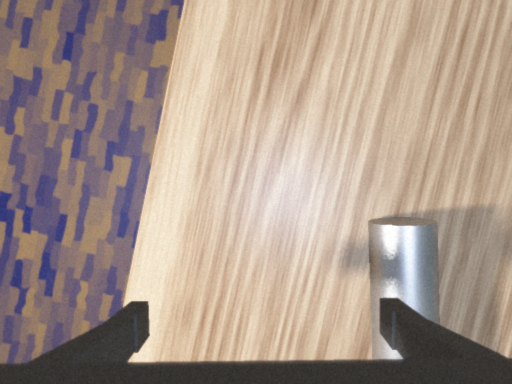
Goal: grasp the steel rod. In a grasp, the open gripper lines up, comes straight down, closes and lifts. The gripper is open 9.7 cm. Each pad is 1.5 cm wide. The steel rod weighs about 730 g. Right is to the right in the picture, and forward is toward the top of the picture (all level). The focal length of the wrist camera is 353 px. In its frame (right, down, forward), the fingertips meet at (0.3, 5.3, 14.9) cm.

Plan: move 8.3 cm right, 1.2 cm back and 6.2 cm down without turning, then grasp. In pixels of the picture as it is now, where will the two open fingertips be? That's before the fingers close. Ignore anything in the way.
(320, 297) and (484, 294)

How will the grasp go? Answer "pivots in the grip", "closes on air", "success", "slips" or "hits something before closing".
success

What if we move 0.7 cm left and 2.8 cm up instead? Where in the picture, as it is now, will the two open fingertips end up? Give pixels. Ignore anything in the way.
(102, 351) and (385, 348)

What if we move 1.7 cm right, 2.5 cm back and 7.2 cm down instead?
(212, 310) and (366, 308)

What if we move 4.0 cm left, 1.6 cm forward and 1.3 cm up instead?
(34, 291) and (285, 287)

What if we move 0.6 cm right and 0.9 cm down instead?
(168, 310) and (384, 307)
